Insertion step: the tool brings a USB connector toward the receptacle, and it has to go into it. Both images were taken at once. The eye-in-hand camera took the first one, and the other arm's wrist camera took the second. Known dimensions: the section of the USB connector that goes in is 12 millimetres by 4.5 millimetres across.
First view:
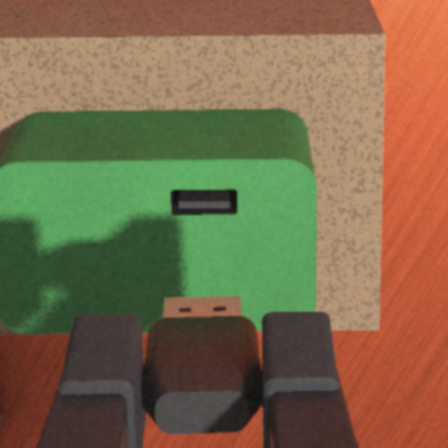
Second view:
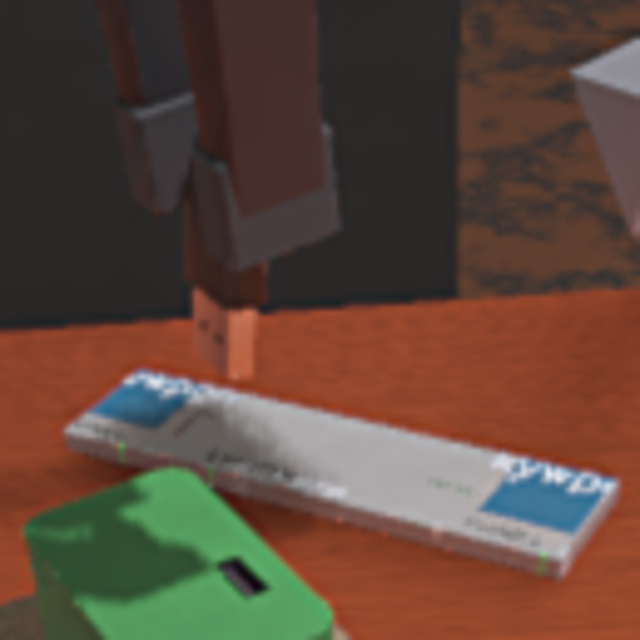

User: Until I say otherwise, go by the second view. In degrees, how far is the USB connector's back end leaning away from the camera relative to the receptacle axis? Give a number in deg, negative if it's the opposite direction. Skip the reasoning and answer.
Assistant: 1.7
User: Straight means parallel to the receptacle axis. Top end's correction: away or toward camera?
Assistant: toward
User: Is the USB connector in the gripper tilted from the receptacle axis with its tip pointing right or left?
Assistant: left
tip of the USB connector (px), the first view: (202, 310)
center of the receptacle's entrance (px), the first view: (204, 202)
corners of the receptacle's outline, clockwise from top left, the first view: (170, 189), (237, 189), (237, 214), (170, 215)
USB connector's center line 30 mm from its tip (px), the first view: (202, 392)
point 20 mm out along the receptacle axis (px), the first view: (201, 248)
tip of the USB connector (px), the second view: (222, 362)
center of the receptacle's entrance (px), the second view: (241, 576)
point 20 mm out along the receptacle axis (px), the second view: (231, 481)
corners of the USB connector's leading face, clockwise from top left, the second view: (192, 349), (217, 344), (253, 375), (227, 380)
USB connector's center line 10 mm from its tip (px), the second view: (224, 303)
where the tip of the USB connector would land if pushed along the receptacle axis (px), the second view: (245, 578)
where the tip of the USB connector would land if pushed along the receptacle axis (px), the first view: (208, 200)
